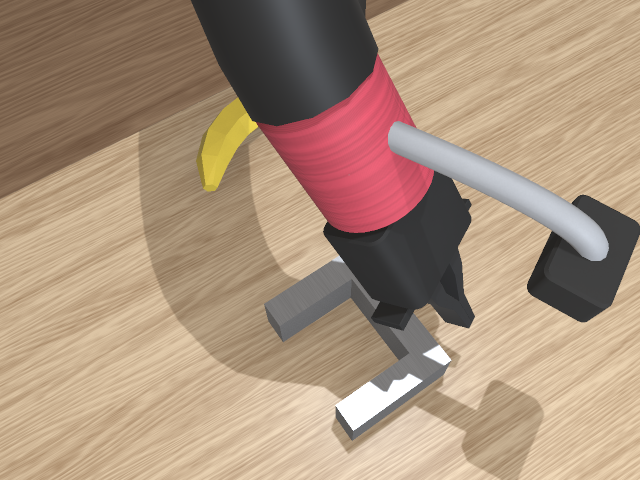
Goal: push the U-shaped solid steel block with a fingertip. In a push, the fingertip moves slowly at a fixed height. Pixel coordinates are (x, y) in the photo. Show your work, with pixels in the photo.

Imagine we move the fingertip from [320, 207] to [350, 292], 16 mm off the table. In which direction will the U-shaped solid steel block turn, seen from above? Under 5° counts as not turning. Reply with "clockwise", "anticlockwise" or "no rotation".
Center of mass: [365, 332]
The line of the push goes through the center of mass.
That leaves almost no lever to turn it.
Answer: no rotation
